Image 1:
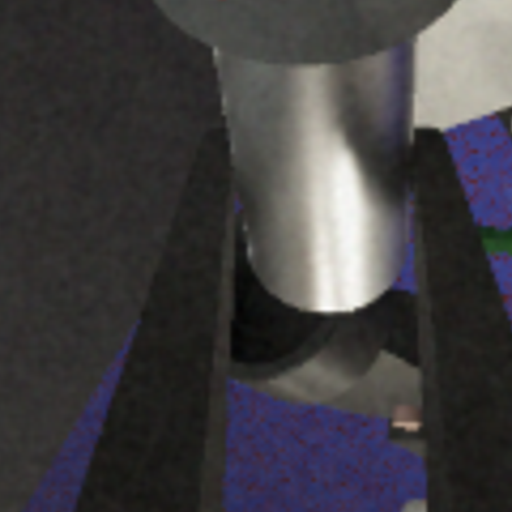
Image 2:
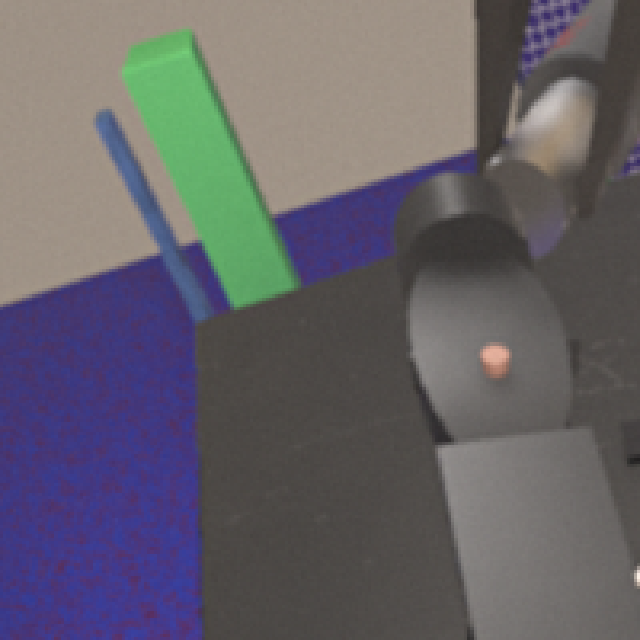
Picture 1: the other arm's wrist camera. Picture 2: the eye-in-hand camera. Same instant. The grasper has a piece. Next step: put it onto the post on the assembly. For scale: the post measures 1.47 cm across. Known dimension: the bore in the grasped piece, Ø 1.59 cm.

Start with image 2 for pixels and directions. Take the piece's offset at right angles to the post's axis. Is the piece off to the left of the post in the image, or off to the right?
It's off to the left.
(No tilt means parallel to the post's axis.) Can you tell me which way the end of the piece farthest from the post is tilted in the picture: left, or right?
Right
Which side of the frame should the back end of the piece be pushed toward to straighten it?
Left
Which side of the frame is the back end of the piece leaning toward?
Right
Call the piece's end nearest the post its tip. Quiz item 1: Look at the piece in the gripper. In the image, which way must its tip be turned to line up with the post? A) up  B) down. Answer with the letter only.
B
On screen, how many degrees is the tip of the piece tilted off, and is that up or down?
13°, up
